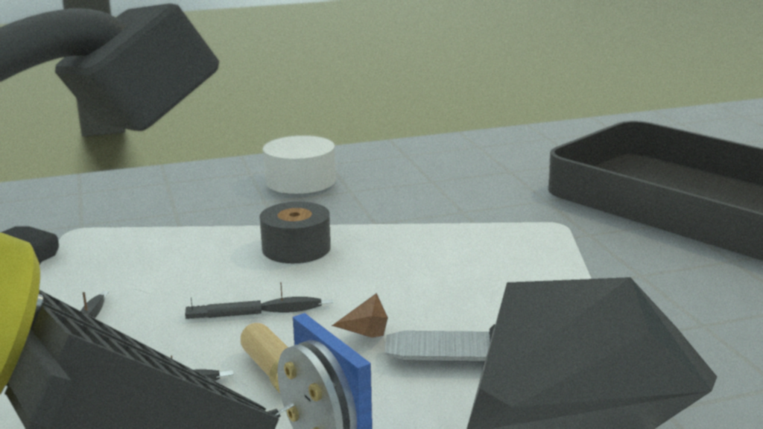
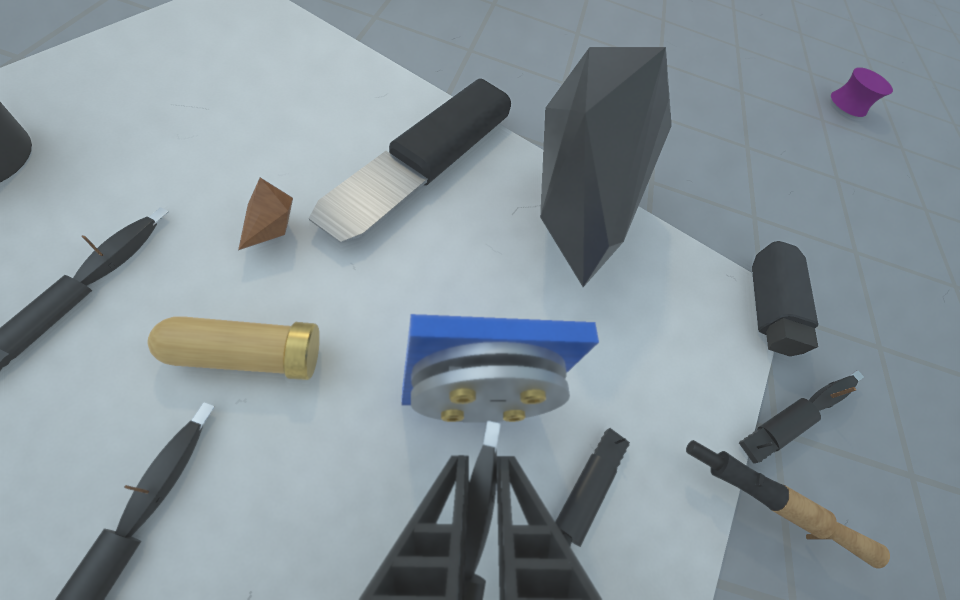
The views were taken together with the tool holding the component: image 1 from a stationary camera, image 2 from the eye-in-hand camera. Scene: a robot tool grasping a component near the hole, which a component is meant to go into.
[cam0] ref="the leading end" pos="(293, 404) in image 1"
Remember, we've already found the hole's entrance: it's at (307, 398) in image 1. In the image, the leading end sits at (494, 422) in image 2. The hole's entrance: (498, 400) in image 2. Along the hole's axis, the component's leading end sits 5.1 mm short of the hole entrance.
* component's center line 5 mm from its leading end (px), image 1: (280, 411)
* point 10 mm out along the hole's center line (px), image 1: (282, 407)
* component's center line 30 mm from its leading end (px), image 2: (470, 553)
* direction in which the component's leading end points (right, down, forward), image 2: [0.19, -0.96, 0.21]
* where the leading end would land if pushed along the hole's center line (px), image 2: (492, 401)
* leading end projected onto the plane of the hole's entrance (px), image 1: (305, 399)

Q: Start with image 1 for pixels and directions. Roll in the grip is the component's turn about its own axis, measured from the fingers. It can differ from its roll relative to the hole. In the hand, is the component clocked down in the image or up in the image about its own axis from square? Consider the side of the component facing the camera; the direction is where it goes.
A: up

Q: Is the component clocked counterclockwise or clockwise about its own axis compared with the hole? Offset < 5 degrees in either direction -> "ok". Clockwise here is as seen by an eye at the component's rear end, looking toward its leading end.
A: counterclockwise

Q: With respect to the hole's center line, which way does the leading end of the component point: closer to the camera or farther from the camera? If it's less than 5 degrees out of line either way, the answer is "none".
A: closer

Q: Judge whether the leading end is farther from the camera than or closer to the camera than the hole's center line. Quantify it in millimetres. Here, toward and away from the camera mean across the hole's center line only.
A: farther, 2 mm

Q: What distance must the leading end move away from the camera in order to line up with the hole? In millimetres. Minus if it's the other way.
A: -2

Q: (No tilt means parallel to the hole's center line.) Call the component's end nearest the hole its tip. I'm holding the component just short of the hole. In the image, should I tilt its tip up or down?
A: Down

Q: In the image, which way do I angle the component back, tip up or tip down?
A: Tip down

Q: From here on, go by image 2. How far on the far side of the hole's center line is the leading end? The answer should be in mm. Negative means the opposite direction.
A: 1

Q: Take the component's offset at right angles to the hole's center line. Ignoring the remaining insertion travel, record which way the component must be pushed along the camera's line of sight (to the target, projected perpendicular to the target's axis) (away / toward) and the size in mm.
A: Toward, 1 mm
